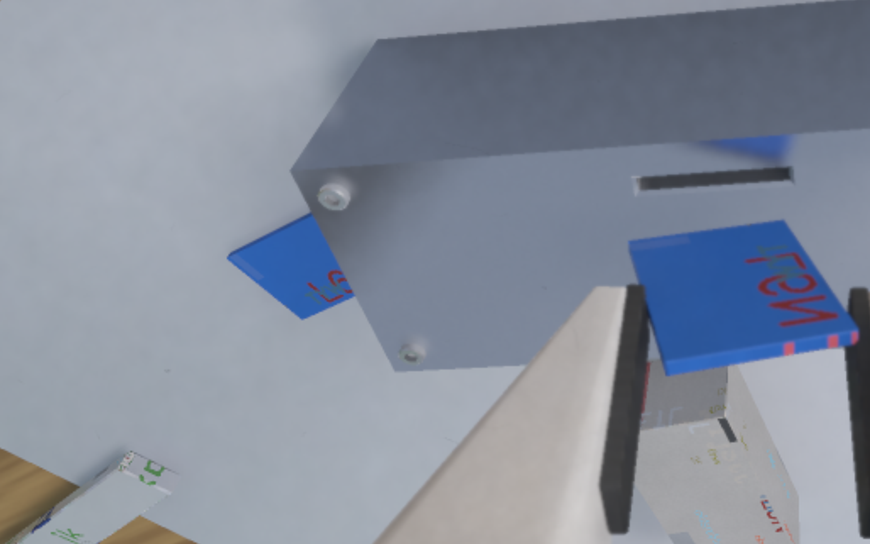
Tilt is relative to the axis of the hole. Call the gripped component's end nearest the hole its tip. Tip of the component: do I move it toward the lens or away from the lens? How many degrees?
Toward the lens, 17°

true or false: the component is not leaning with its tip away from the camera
false

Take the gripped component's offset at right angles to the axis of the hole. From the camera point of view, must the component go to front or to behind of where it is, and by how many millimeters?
To front, 2 mm

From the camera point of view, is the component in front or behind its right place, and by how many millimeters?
Behind, 2 mm

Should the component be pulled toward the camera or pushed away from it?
pulled

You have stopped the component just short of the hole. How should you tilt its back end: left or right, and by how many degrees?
Left, 14°

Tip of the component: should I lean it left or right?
Right.

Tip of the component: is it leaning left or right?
Left.

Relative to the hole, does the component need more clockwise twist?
No.

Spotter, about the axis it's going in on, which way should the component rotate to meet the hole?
Counterclockwise
